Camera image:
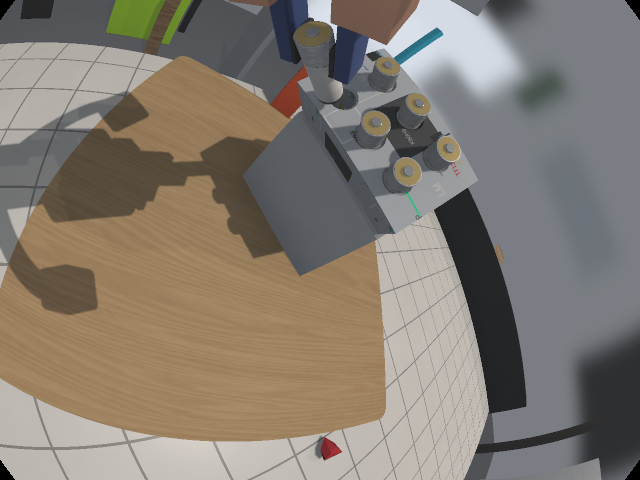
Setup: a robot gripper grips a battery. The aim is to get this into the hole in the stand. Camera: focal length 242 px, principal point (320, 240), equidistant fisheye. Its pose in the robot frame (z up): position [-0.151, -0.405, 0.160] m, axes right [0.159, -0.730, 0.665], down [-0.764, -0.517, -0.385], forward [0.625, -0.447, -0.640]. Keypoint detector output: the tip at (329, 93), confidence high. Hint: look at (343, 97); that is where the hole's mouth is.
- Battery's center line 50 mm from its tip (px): (312, 33)
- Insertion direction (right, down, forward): [0.02, -0.02, 1.00]
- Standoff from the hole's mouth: 5.5 mm
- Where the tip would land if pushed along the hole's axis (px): (329, 98)
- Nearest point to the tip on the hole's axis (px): (343, 92)
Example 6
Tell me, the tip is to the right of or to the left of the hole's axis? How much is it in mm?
Left, 7.3 mm
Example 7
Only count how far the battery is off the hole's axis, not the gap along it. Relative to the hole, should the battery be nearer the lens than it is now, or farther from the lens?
Farther
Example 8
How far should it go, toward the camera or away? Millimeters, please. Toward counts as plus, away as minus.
-1.6 mm
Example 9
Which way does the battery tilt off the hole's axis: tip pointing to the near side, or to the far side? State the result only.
Far side
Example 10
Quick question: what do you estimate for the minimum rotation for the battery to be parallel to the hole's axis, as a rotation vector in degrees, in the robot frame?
[5, 8, -1]
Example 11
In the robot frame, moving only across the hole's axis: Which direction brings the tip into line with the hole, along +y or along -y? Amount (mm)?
-y, 4.8 mm
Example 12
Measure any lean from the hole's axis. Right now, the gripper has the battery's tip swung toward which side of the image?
Right
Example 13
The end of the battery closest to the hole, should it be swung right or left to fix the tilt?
It should be swung left.
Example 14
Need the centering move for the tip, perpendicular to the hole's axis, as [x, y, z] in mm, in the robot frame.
[1.8, -4.8, 5.3]
